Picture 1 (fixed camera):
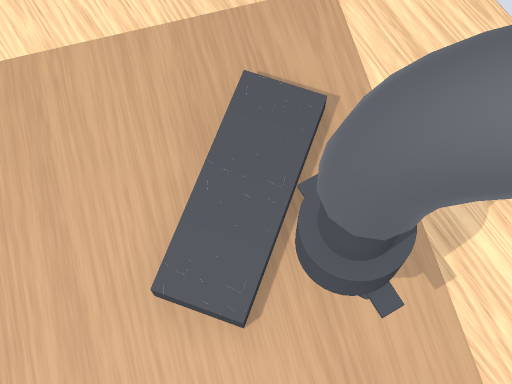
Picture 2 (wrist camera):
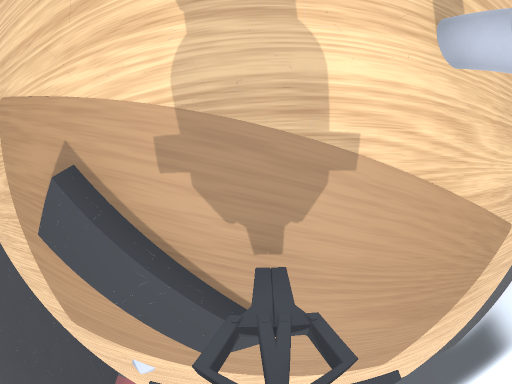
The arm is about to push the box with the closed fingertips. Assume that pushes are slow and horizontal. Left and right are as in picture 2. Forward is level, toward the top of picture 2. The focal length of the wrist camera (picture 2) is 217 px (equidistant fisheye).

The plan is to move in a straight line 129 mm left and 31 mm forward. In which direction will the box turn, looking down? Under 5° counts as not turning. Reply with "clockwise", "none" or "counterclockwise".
counterclockwise
